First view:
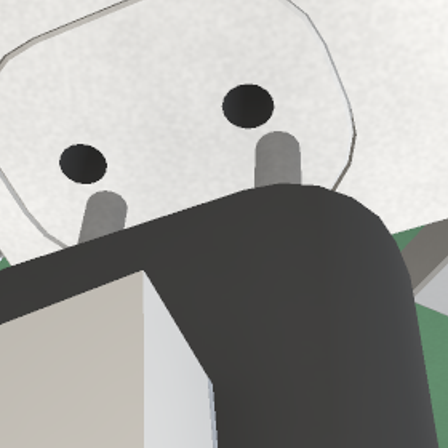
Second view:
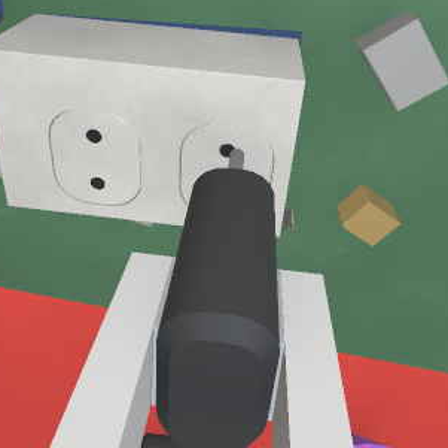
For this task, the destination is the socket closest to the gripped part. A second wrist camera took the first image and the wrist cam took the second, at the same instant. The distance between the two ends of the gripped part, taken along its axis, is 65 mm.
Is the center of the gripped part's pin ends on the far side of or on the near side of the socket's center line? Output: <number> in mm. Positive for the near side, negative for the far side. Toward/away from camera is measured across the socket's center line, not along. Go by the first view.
-1.8

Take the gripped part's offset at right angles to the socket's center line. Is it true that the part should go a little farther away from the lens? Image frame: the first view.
No

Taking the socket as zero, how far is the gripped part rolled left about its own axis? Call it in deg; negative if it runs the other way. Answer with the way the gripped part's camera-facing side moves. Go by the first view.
0

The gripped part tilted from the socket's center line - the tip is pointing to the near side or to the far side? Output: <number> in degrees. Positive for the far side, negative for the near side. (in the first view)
0

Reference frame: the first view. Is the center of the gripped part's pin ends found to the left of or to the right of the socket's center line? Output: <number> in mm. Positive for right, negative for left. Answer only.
3.4

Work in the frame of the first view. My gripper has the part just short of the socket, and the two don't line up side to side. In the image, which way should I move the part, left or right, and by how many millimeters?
Left, 3.4 mm

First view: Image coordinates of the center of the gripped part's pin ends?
(189, 176)

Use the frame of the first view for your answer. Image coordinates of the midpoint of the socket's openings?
(162, 136)

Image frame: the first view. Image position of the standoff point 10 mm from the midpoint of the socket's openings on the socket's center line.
(153, 192)

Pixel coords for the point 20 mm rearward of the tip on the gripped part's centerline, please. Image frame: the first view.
(176, 308)

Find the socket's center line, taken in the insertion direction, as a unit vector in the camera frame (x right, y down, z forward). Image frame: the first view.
[0.12, -0.63, 0.76]

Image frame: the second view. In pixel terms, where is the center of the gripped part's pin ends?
(234, 178)

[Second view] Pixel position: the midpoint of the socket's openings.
(225, 174)

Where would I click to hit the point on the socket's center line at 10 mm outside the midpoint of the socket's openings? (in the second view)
(222, 195)

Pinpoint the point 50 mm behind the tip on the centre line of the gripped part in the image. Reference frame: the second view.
(220, 325)

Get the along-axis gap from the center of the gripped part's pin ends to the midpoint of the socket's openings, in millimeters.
4.0 mm

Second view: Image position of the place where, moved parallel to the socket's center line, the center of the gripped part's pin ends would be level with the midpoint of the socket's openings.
(235, 171)

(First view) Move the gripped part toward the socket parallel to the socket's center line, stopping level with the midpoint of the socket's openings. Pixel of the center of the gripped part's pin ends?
(192, 155)

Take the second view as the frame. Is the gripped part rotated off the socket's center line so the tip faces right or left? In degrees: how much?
Left, 1 degree
